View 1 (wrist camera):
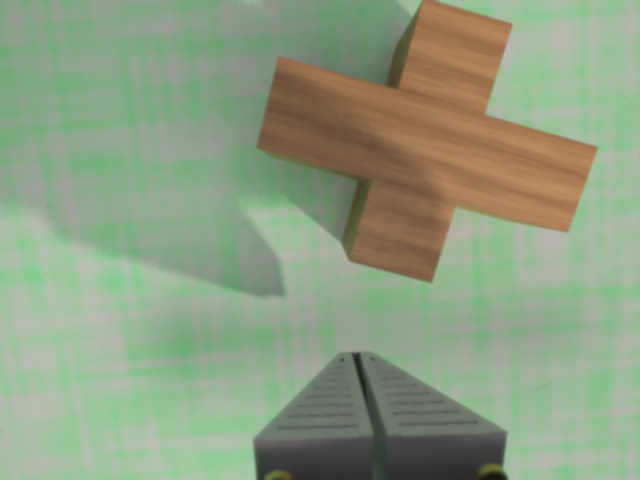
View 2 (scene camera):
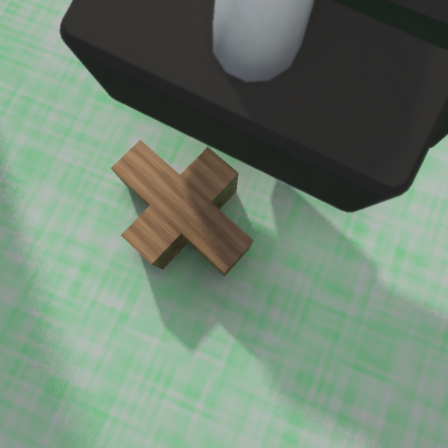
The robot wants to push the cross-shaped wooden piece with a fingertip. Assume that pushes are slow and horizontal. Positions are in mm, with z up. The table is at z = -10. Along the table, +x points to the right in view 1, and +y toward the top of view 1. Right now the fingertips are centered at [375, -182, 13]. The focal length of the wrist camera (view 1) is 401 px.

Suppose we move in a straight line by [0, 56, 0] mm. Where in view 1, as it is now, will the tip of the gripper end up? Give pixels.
[356, 169]

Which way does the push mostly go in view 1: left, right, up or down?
up

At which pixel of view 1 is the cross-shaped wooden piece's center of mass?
[412, 152]

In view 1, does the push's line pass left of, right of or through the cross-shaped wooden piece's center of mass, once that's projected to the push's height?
Left of it

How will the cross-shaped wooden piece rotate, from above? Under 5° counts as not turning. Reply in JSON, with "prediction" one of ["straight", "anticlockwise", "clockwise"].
{"prediction": "clockwise"}

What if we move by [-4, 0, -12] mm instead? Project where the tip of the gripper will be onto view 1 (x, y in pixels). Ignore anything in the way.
[339, 352]
